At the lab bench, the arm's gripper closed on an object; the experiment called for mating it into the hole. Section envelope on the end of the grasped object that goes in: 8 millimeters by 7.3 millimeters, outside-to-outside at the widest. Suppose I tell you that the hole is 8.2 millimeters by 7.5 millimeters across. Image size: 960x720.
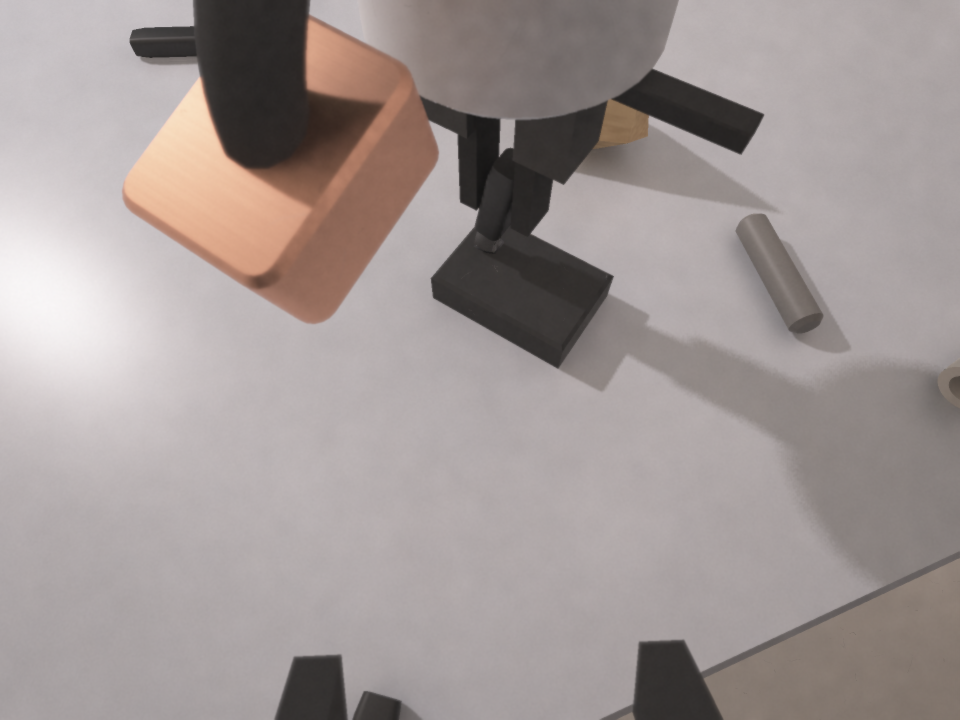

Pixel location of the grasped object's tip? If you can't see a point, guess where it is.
[487, 242]
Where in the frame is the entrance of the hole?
[489, 243]
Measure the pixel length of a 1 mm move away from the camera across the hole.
2.1
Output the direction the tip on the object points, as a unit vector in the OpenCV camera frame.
[-0.15, 0.34, 0.93]
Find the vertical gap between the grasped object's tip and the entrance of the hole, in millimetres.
2.2
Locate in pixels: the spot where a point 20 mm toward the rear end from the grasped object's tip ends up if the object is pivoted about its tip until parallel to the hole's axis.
[488, 206]
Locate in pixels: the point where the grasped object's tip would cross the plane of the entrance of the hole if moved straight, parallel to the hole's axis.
[487, 245]
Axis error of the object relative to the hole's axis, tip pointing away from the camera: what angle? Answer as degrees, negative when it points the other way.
7
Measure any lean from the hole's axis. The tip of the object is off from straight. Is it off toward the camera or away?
away
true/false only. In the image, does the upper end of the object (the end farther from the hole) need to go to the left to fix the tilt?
true
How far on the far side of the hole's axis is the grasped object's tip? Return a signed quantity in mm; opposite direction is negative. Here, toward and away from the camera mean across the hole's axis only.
-1.3
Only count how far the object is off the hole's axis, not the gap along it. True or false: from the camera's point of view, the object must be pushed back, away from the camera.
True
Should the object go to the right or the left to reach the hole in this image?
The right
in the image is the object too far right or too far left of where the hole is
too far left
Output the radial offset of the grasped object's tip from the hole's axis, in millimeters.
1.7
